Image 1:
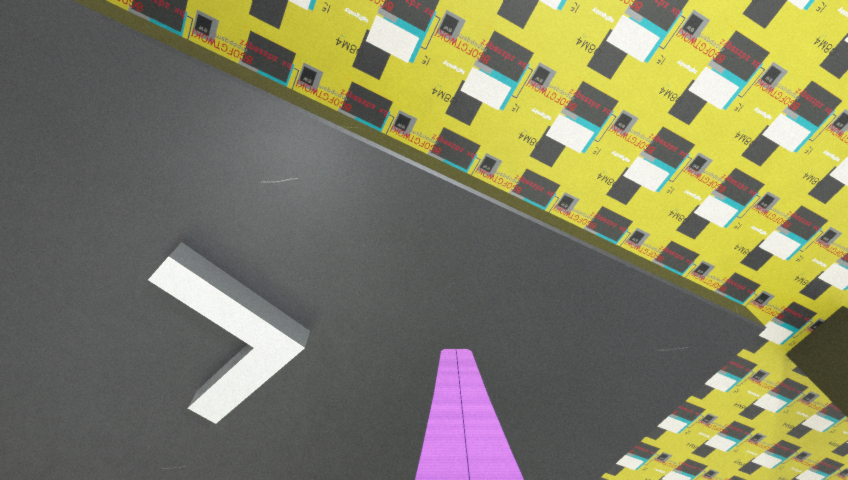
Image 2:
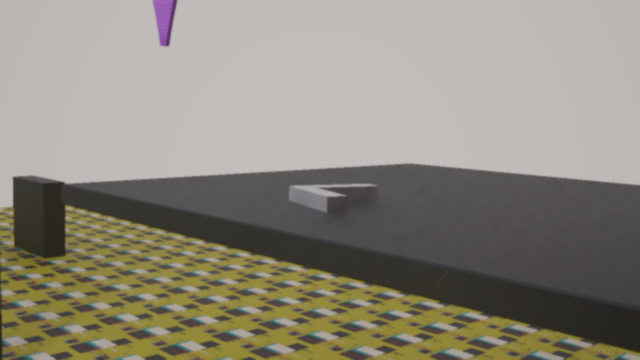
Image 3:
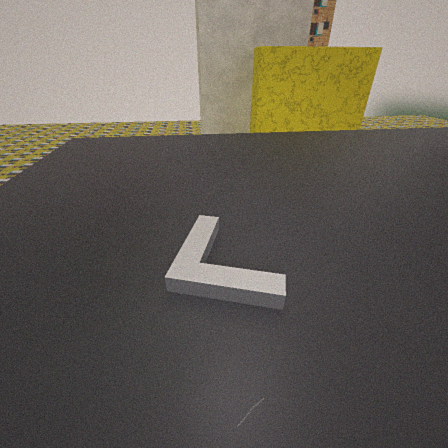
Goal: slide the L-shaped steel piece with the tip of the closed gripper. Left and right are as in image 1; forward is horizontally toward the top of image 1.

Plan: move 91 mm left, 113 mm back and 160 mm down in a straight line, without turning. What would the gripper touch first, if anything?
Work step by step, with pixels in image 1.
Path of the gripper's tip: [455, 357] to [300, 313]
Height above the table: 183 mm to 23 mm
Nothing is in the way.
Answer: Nothing
